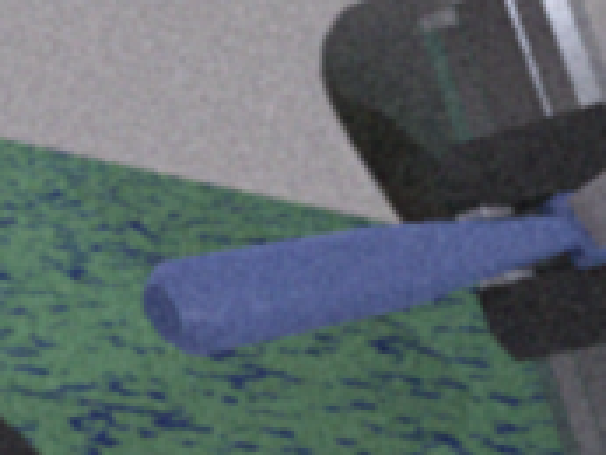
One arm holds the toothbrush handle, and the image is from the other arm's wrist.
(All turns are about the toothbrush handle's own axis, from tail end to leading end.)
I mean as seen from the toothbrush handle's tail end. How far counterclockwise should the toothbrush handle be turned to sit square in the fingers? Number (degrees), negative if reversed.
18
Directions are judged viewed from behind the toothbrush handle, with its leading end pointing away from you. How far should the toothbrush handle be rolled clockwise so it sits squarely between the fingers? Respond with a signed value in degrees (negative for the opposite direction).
-18
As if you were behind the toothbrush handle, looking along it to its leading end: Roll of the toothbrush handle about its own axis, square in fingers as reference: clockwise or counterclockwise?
clockwise
